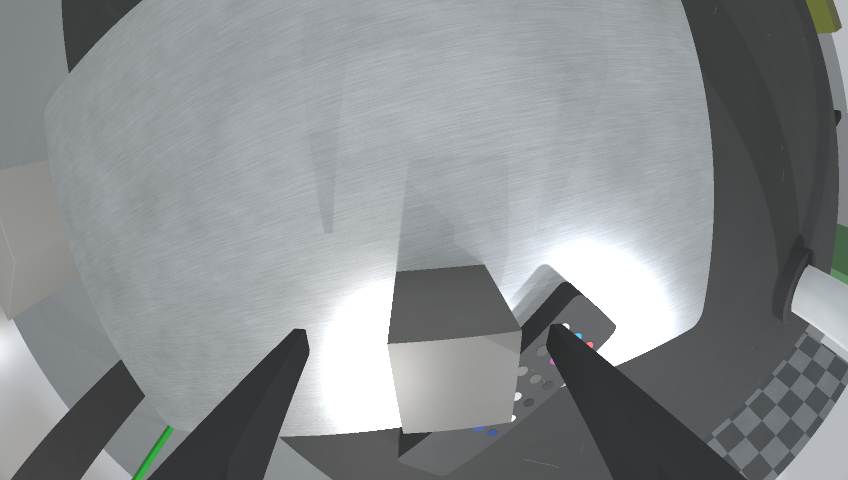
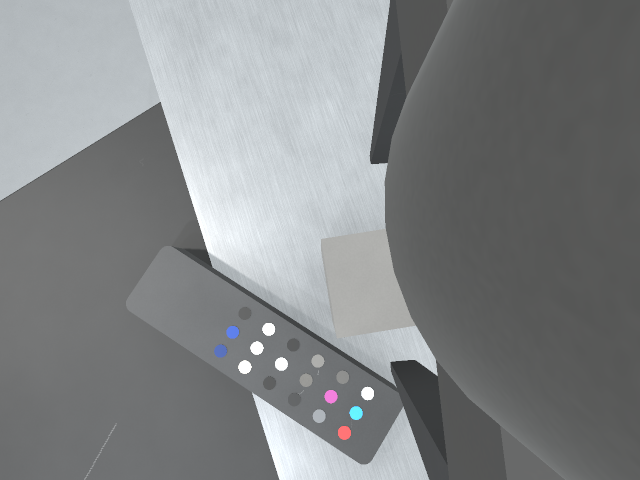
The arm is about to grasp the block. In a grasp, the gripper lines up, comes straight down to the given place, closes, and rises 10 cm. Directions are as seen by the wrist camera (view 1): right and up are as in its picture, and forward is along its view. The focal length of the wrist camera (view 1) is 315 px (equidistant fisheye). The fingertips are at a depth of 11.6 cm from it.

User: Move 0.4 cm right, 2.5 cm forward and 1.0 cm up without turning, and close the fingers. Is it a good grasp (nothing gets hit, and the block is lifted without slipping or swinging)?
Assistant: Yes.

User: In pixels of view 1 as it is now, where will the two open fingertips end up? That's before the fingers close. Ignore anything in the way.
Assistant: (332, 304) and (536, 300)

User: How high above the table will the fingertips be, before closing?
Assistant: 1.5 cm
